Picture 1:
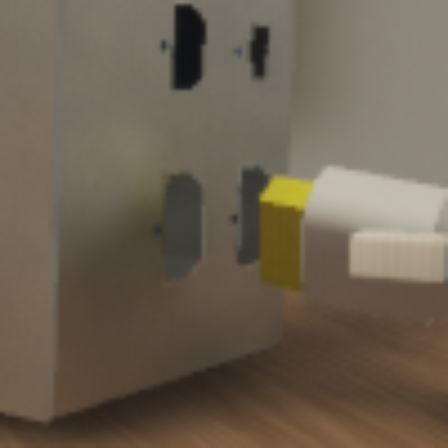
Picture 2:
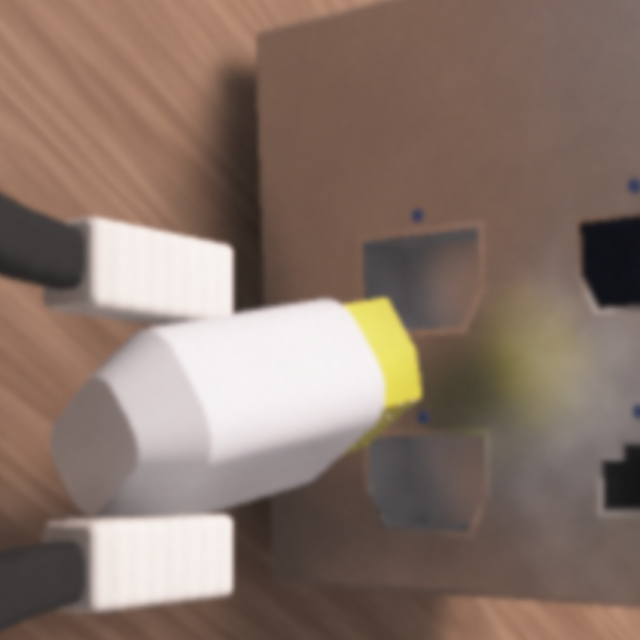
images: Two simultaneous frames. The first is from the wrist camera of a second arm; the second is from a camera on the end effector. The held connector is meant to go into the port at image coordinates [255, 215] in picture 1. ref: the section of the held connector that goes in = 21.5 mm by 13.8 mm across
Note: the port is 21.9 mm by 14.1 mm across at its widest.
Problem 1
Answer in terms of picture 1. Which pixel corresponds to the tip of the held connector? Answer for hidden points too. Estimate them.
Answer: x=270, y=223

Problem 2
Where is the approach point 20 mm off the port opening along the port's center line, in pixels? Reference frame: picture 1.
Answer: x=334, y=222

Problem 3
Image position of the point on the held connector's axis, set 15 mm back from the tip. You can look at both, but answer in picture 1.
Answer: x=338, y=237

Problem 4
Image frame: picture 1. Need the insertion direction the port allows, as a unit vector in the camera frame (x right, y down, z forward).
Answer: [-0.79, -0.04, 0.61]

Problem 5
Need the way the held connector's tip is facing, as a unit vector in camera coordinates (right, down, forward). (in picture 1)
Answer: [-0.89, -0.16, 0.44]

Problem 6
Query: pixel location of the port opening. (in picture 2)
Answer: x=425, y=483

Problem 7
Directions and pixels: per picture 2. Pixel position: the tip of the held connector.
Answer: x=370, y=380

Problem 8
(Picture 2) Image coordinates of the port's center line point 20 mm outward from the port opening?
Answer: x=333, y=491

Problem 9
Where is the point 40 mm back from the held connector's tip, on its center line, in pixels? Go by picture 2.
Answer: x=112, y=442

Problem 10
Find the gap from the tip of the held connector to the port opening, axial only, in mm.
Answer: 12.1 mm

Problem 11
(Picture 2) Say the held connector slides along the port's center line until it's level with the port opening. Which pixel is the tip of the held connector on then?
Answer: x=424, y=381

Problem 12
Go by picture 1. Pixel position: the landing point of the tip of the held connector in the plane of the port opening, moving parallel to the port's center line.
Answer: x=220, y=218

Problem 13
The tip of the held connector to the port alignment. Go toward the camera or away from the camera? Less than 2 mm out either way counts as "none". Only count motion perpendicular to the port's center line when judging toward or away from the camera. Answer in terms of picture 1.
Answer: Away

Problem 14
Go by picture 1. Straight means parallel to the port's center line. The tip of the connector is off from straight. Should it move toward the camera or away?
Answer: away

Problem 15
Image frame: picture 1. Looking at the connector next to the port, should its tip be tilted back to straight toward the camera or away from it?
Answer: Its tip should be tilted back away from the camera.

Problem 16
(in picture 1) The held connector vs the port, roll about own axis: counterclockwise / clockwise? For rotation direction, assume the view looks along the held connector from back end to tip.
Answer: Counterclockwise
